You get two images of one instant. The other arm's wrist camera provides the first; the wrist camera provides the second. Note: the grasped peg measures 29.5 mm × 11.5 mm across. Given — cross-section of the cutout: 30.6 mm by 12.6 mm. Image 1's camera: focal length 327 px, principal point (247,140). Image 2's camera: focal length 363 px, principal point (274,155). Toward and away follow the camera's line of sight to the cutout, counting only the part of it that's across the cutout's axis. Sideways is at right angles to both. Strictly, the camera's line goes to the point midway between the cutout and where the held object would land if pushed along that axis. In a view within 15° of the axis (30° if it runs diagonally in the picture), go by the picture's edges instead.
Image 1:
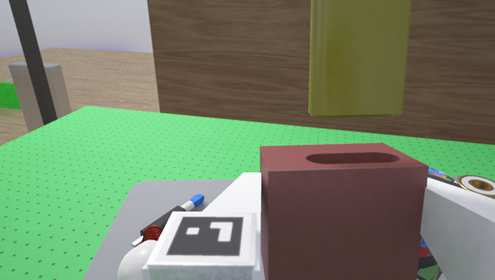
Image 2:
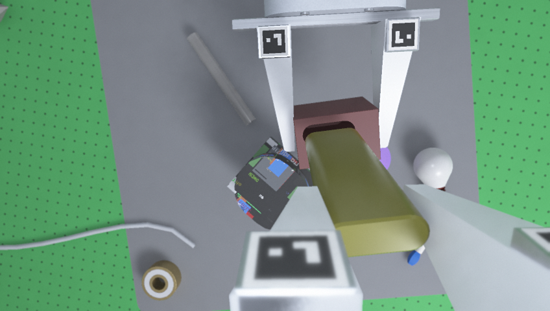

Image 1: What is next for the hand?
It's lined up and straight, so slide it straight in.
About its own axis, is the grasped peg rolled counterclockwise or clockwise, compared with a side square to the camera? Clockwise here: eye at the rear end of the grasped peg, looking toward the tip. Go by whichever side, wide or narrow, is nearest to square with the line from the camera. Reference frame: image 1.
Counterclockwise
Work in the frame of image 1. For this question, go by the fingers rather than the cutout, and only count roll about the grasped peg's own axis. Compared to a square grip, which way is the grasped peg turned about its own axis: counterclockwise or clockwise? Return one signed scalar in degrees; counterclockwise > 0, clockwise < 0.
+6
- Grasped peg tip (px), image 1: (354,114)
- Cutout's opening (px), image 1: (352,157)
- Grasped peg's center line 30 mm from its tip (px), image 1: (360,15)
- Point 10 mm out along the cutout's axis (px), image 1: (353,128)
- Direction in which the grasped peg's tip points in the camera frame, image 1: [0.02, 0.98, 0.22]
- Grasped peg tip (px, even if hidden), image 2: (332,139)
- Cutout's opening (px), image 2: (328,133)
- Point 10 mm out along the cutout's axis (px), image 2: (331,137)
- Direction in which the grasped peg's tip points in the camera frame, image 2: [0.02, -0.31, 0.95]
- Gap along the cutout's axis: 14.3 mm
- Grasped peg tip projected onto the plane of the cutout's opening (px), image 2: (328,133)
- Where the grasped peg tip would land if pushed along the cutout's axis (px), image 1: (352,157)
